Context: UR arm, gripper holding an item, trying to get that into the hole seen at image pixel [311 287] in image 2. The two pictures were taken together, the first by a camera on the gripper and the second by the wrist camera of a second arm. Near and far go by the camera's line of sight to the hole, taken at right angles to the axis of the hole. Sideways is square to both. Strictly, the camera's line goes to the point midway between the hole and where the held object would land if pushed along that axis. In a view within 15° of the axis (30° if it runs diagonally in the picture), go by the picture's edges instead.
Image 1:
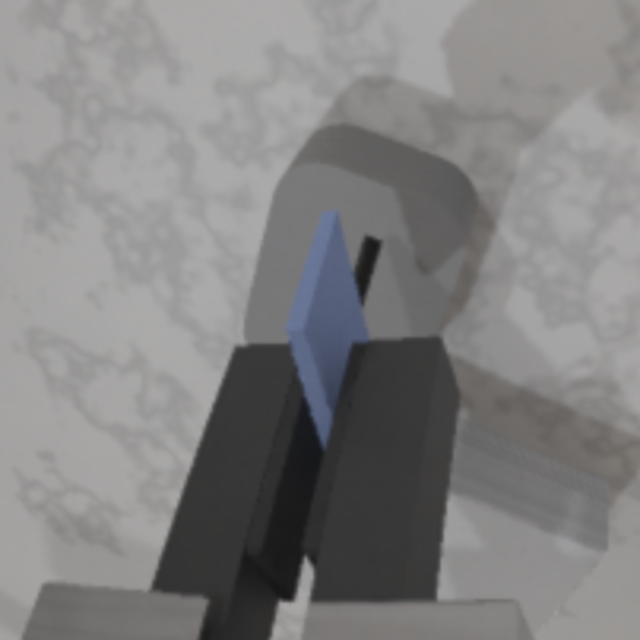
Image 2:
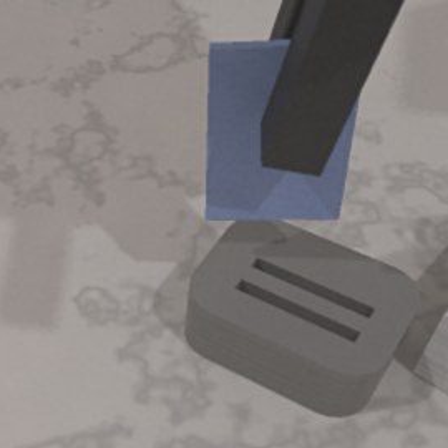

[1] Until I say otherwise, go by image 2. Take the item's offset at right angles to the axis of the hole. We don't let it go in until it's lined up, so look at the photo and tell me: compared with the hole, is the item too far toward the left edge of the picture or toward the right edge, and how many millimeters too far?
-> Toward the left edge, 10.5 mm
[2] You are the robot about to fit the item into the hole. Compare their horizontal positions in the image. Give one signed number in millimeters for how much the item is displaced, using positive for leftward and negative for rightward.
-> +10.5 mm
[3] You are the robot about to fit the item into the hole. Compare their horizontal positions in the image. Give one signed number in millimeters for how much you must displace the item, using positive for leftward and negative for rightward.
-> -10.5 mm
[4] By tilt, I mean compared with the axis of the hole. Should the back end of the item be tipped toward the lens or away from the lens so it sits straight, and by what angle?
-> Toward the lens, 8°
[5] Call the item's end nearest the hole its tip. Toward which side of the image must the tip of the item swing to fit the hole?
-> Left
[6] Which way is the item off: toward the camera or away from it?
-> Away from the camera, 2.7 mm.
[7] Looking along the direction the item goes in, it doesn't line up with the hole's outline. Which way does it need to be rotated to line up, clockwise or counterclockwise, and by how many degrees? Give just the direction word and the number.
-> clockwise 28
